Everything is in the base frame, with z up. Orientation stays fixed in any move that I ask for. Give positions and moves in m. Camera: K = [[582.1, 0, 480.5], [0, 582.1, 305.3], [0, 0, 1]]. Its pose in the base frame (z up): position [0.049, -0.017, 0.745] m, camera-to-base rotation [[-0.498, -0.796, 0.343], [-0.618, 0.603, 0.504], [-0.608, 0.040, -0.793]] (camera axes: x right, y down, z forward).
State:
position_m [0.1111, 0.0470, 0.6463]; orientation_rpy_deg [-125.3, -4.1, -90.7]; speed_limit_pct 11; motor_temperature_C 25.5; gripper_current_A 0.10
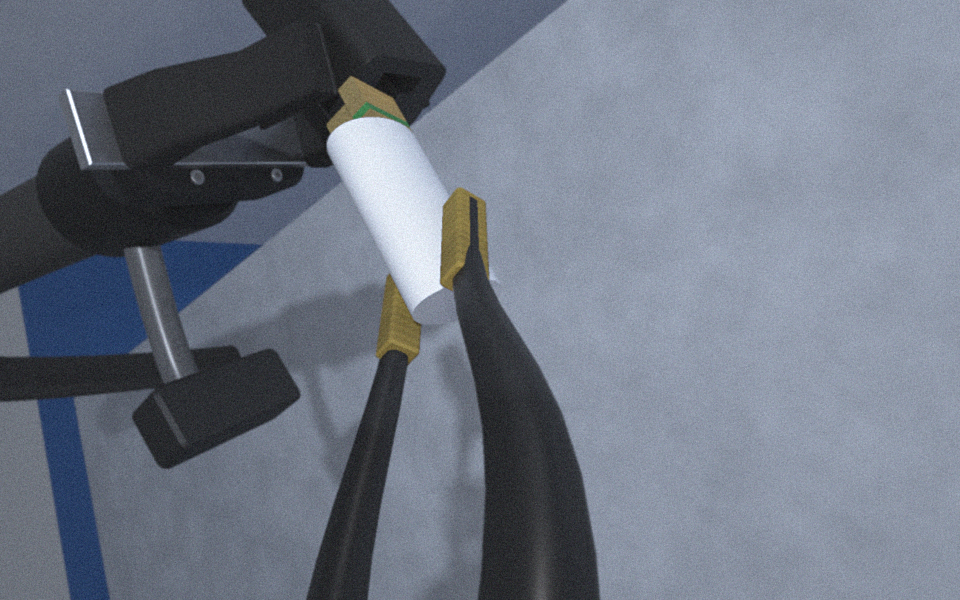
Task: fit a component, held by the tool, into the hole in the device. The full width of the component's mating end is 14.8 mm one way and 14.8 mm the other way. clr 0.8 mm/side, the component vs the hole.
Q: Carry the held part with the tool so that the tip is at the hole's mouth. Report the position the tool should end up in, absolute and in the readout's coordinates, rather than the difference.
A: [0.1283, 0.0510, 0.6204]
